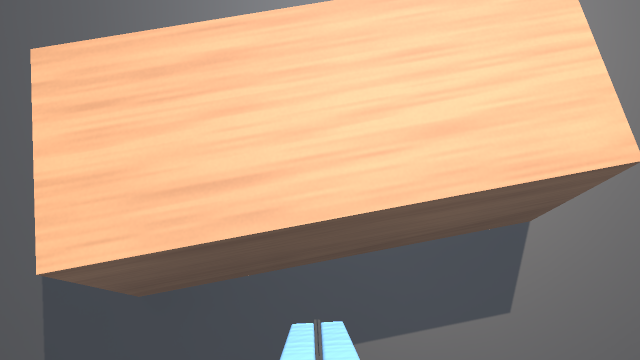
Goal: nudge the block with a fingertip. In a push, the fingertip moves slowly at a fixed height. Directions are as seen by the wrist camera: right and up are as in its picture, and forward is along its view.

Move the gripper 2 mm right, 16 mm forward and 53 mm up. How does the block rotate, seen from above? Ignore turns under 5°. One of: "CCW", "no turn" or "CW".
no turn
